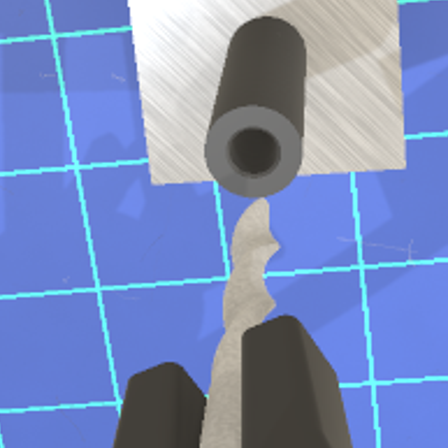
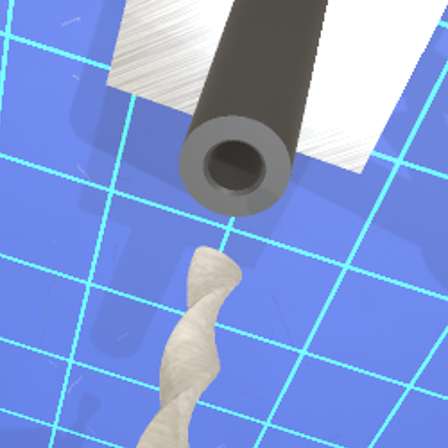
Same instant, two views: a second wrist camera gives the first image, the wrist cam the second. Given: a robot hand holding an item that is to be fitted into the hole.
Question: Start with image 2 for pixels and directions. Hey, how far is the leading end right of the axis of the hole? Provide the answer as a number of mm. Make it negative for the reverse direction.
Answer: 1.4

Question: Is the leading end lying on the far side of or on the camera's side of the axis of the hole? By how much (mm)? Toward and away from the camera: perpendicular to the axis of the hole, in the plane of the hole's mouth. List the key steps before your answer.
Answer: Image 2: leading end at [218, 262], hole at [234, 168]
Image 1: leading end at [258, 218], hole at [253, 152]
Let g be the gap along the axis, d the offset away from image 2's camera, and s the offset to the right in image 2
s ≈ 1.4 mm
In image 2 it looks 11.7 mm out along the axis: 0.54 g + 0.84 d - 0.01 s = 11.7
In image 1 it looks 2.2 mm across the axis (right is positive): -0.95 d + 0.3 s = 2.2
Solving: g = 24.6 mm, d = -1.9 mm
Final answer: Camera's side, 1.9 mm
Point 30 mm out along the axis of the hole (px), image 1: [243, 226]
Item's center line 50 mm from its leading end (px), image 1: [238, 397]
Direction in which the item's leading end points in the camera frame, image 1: [0.04, -0.35, 0.94]
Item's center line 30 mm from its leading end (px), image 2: [174, 424]
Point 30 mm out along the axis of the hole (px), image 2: [198, 295]
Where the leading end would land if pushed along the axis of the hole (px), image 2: [246, 160]
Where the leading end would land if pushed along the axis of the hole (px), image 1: [265, 158]
